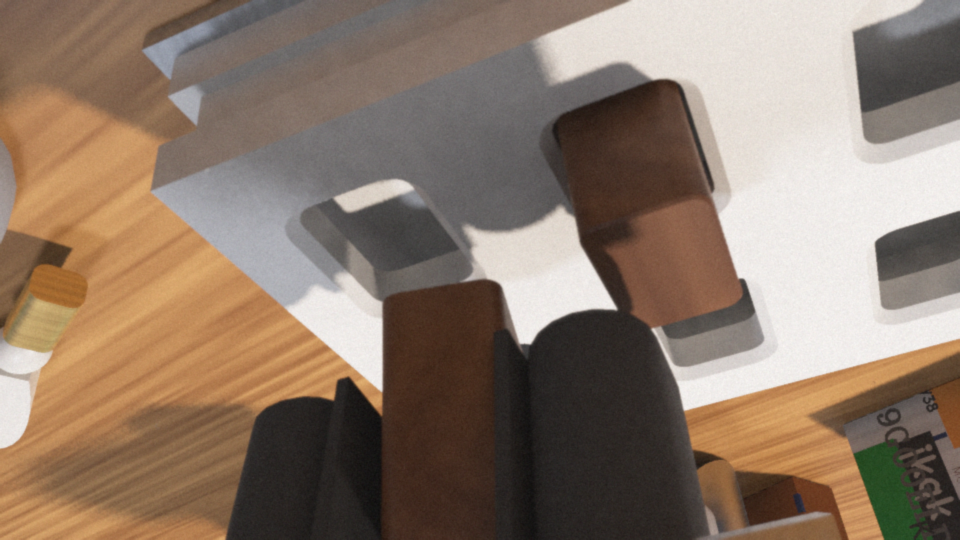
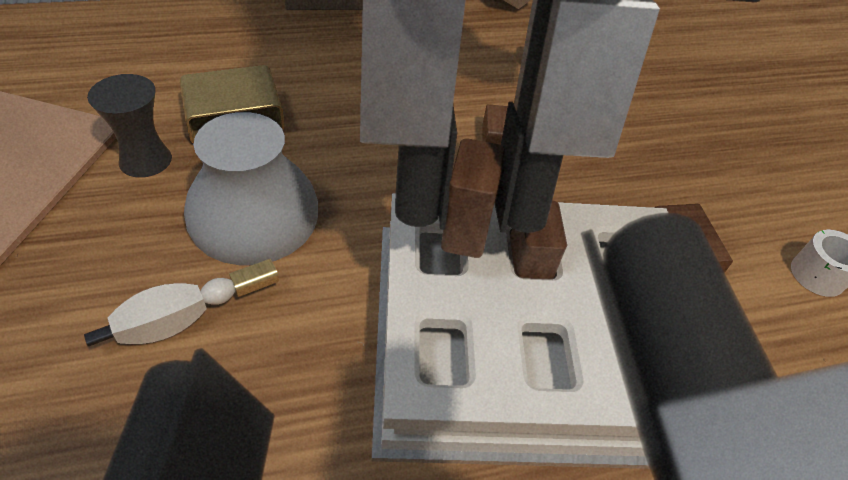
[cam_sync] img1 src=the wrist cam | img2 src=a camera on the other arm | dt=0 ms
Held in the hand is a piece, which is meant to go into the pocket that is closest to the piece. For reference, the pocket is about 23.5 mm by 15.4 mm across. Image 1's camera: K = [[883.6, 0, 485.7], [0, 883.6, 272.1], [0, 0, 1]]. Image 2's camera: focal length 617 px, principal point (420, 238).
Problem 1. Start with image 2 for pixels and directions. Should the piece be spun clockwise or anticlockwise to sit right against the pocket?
anticlockwise
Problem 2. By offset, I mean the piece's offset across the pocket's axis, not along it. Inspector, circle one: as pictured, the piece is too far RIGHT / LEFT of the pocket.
Right
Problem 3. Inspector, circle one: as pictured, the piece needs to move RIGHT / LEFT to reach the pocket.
Left
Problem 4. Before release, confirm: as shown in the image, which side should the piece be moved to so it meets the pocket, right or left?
Left
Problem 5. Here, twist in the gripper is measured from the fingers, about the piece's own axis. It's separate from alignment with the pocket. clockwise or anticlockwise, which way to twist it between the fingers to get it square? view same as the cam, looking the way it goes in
anticlockwise
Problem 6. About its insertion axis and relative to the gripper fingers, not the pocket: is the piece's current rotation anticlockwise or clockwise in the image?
clockwise
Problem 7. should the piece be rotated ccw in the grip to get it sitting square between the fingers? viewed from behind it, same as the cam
yes
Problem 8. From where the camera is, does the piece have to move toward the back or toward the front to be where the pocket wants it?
back
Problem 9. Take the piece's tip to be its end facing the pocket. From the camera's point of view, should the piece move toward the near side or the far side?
Toward the far side.
